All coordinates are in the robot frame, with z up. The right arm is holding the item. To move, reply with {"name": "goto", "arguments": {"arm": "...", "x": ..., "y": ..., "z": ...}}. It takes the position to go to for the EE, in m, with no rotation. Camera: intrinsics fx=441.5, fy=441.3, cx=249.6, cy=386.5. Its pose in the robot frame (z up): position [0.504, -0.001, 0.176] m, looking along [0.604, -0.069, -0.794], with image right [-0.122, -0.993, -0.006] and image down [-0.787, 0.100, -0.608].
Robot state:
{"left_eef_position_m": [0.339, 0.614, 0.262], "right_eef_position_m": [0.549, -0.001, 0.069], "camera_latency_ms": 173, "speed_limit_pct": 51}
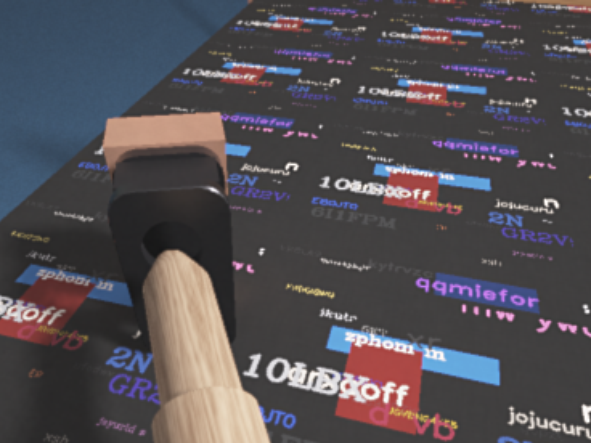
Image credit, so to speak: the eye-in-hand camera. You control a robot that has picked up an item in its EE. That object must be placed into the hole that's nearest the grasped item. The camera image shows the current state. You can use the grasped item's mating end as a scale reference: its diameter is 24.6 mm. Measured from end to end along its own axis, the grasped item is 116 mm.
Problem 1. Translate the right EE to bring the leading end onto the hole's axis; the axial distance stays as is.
{"name": "goto", "arguments": {"arm": "right", "x": 0.549, "y": -0.001, "z": 0.064}}
